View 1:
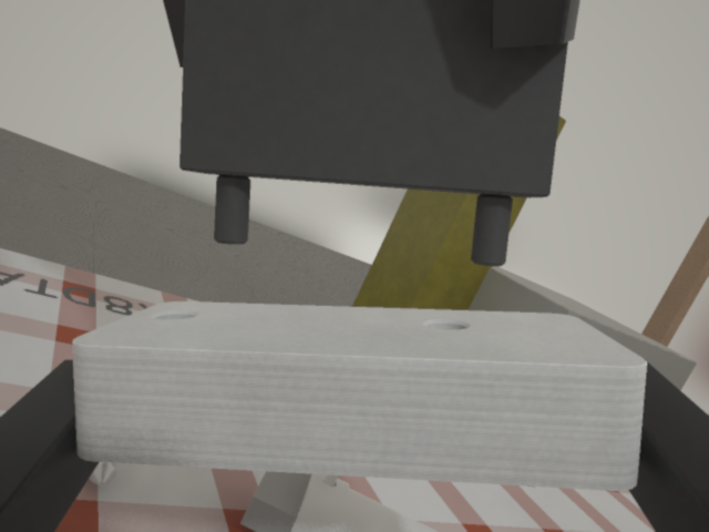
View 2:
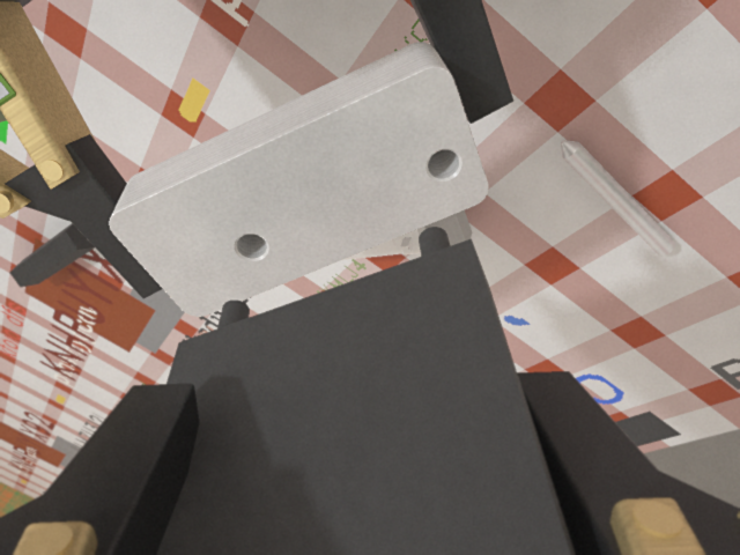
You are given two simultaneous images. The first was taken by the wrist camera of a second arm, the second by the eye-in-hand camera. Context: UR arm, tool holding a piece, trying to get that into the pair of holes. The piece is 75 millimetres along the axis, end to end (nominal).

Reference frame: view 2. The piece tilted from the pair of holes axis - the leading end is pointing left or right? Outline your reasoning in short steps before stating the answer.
Leading end at [330, 274]
50 mm back along its center line: [326, 500]
If it were straight, that would be at [345, 495]
The difference has a component of 19.9 px left
At about 7.21 px/mm, that's 19.9 / 7.21 = 2.8 mm
Its tail end leans asin(2.8 / 50) = 3° that way, so its leading end points right
Answer: right
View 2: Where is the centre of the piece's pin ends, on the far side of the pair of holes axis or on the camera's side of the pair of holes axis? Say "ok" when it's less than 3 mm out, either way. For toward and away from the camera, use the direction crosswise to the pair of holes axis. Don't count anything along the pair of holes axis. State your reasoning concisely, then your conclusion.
View 2: leading end at [330, 274], pair of holes at [344, 207]
View 1: leading end at [356, 253], pair of holes at [308, 319]
Let g be the gap along the axis, d the offset away from view 2's camera, and s the offset to the right in view 2
s ≈ -4.2 mm
In view 2 it looks 13.3 mm out along the axis: 0.52 g + 0.85 d + 0.03 s = 13.3
In view 1 it looks 11.5 mm out along the axis: 0.98 g + 0.18 d + 0.11 s = 11.5
Solving: g = 10.5 mm, d = 9.4 mm
Answer: far side
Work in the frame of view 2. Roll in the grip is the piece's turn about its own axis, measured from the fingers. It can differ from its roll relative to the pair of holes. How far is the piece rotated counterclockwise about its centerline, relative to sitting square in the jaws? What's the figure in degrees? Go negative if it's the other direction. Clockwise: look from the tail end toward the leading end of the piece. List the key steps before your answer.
Across its leading end, its midline runs from [225, 312] to [446, 232]
Square in the fingers, that would run from [207, 277] to [451, 270]
So it's rolled about 23° counterclockwise
Answer: 23
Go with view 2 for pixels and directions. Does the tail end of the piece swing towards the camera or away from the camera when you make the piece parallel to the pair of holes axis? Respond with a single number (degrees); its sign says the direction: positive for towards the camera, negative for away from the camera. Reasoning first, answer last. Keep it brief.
If it were straight, the piece would be seen about 38° from end-on
It's seen about 39° from end-on
Its tail end leans 39 - 38 = 1° away from the camera, so its leading end points towards the camera
Answer: 1
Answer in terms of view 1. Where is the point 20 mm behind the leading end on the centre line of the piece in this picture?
[365, 137]
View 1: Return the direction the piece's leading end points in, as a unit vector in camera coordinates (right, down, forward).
[-0.08, 0.99, 0.12]
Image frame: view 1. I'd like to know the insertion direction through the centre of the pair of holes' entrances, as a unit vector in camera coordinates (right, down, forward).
[-0.02, 0.99, 0.11]
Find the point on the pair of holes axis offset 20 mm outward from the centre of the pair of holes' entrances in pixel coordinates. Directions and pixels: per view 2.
[351, 264]
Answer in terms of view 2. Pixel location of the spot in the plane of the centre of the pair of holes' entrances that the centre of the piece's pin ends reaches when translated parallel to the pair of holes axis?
[328, 245]
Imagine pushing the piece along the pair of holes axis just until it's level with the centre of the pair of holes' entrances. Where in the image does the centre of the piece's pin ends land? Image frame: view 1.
[355, 312]
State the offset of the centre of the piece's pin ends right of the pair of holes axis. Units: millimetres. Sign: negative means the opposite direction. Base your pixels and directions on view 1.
8.1
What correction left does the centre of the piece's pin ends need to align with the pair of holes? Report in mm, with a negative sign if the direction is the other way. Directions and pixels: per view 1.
8.1
